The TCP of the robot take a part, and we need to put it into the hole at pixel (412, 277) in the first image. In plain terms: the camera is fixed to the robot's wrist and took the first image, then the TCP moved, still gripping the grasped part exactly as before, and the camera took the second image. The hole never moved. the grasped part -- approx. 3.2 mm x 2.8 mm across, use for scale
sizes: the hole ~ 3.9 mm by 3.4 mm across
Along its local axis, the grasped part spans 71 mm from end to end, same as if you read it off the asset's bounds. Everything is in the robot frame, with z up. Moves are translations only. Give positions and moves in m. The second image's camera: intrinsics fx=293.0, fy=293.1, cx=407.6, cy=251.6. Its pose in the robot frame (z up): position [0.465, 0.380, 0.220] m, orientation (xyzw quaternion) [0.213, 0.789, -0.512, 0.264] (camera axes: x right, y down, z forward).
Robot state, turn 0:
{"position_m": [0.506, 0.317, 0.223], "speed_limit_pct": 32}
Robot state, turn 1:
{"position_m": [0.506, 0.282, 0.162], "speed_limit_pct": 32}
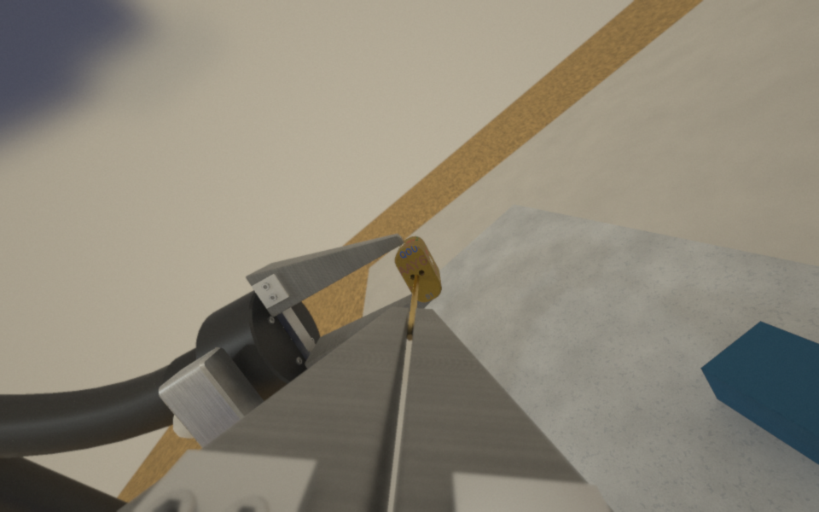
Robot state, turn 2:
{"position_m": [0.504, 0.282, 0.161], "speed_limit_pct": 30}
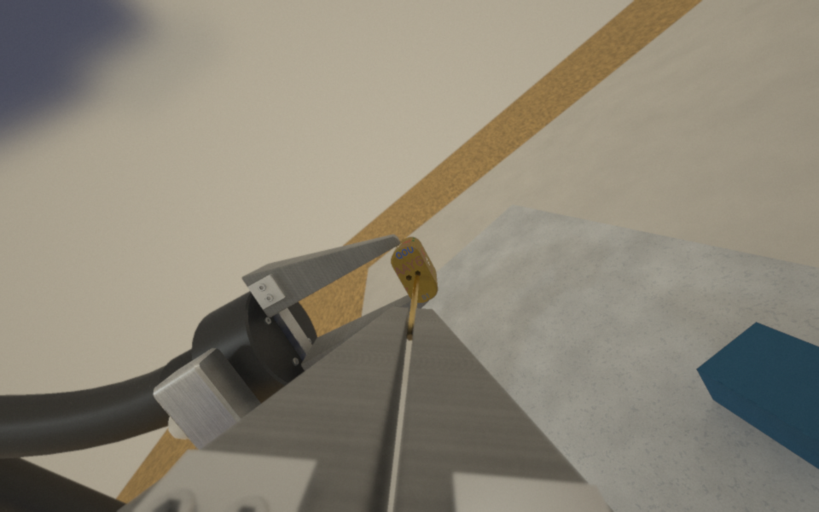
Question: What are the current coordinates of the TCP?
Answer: [0.504, 0.282, 0.161]

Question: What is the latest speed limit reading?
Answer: 30%
